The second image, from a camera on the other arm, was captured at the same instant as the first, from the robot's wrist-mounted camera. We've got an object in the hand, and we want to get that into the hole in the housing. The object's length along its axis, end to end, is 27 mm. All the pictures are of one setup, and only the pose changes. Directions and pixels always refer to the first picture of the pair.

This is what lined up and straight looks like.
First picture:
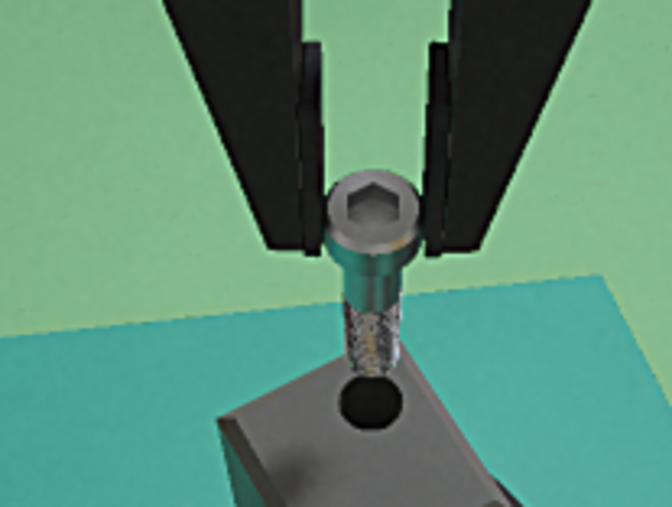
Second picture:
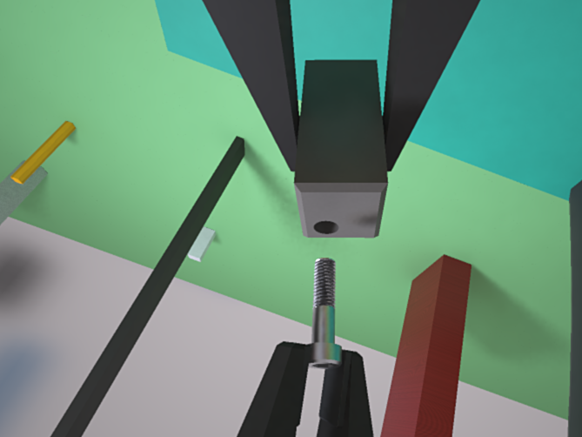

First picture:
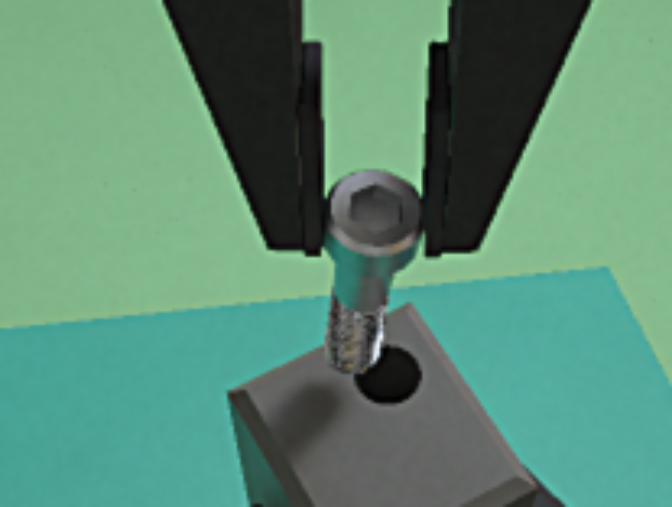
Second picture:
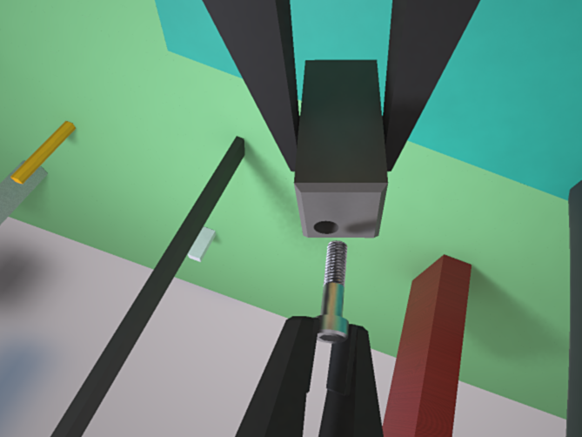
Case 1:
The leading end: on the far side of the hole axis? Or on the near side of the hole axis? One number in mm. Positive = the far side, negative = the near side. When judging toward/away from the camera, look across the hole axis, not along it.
0.3

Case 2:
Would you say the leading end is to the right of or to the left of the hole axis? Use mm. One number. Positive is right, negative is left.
-4.1

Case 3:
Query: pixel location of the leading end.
[350, 351]

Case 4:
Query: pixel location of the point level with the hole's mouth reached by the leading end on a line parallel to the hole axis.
[350, 372]

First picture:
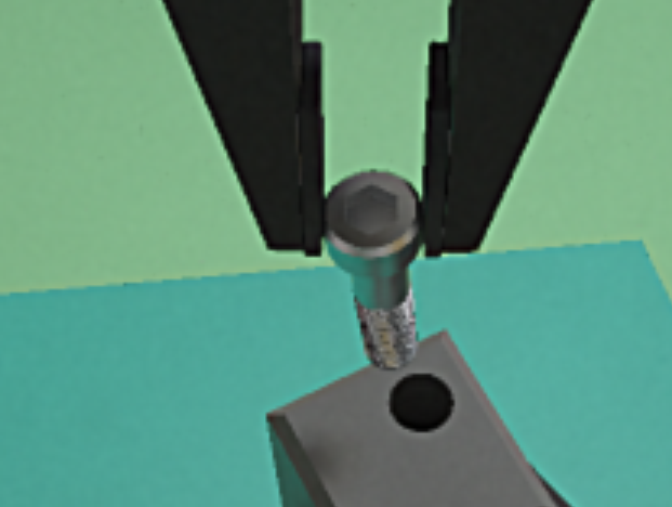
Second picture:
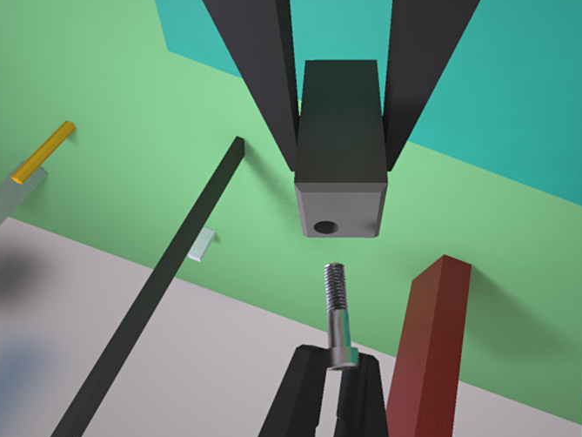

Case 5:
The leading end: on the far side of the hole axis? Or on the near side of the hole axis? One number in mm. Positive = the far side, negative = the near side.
1.3

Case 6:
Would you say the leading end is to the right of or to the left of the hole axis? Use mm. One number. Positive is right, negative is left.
-3.7

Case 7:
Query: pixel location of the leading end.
[390, 346]

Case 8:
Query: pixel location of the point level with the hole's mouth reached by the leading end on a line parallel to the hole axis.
[389, 390]

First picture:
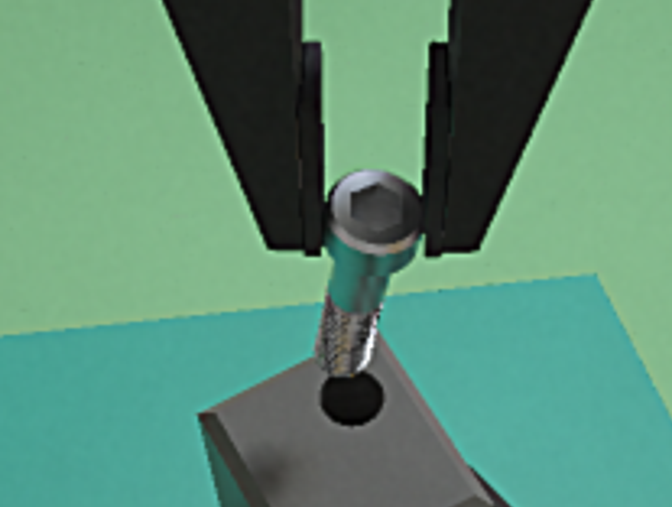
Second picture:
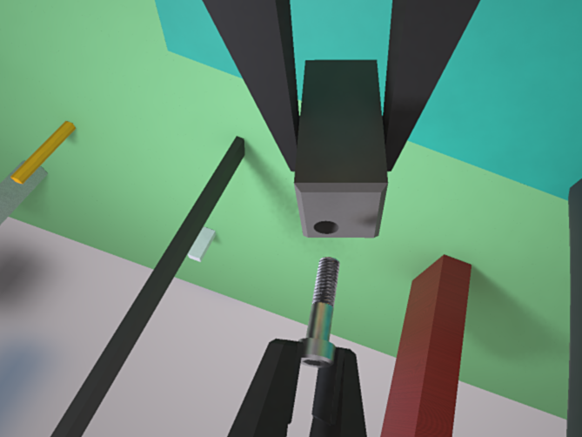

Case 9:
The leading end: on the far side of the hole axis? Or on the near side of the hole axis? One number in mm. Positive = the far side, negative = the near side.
-0.5

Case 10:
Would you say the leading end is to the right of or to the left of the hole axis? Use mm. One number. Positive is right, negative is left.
-1.1

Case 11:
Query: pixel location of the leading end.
[340, 354]

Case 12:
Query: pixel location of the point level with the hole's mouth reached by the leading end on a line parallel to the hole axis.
[342, 401]

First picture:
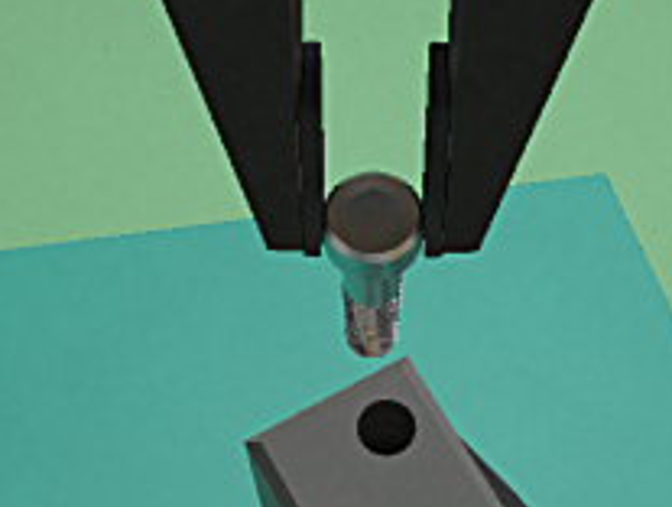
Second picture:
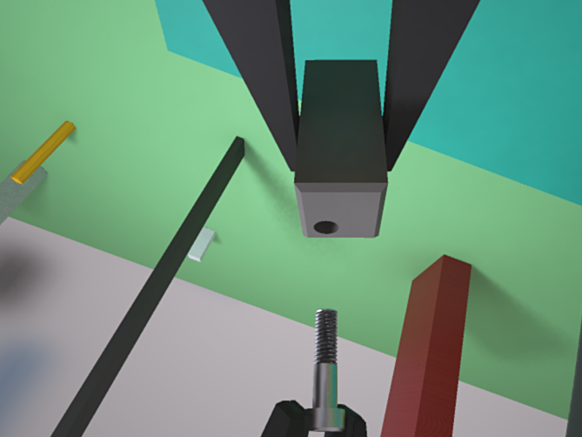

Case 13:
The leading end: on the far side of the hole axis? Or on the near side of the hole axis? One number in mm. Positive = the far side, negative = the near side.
2.1

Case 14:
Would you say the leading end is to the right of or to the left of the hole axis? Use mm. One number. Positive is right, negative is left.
-2.1

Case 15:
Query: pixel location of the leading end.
[371, 334]

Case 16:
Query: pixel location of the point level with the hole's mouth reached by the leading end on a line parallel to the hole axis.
[370, 411]
